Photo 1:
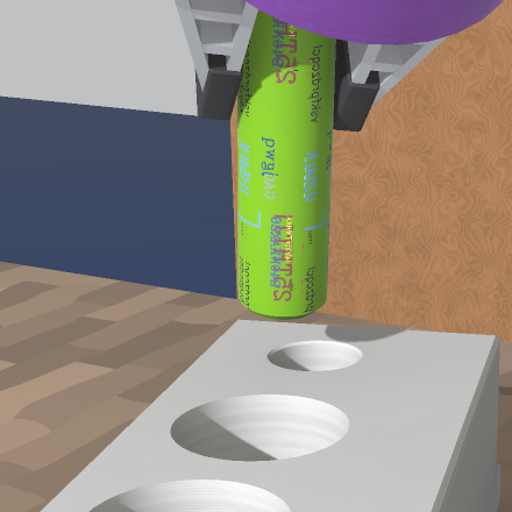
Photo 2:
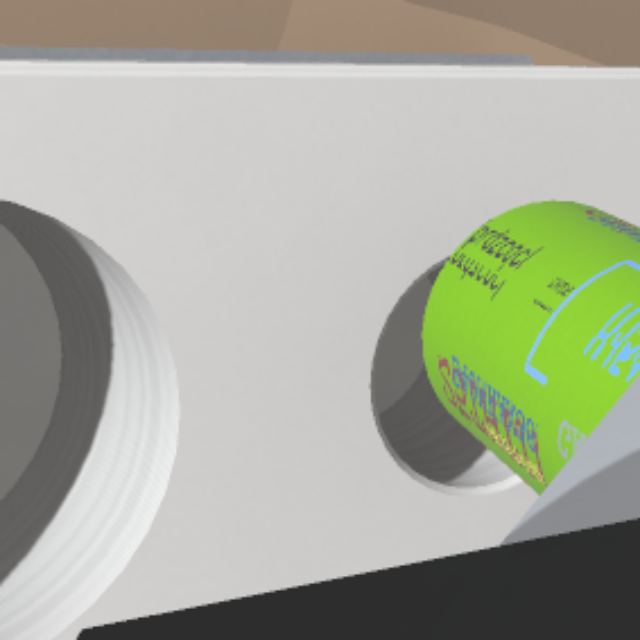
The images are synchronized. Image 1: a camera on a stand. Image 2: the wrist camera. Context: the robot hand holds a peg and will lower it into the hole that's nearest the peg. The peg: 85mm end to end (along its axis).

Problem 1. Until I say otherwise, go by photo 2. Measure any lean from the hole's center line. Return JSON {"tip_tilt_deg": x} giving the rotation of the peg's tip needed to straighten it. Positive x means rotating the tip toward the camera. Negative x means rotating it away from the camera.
{"tip_tilt_deg": 8}

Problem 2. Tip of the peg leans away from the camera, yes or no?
Yes

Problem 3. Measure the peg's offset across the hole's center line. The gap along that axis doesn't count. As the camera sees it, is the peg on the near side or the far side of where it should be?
the near side

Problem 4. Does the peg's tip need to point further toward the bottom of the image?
Yes

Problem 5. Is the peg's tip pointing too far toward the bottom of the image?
No

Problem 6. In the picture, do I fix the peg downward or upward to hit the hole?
Fix it downward in the picture.
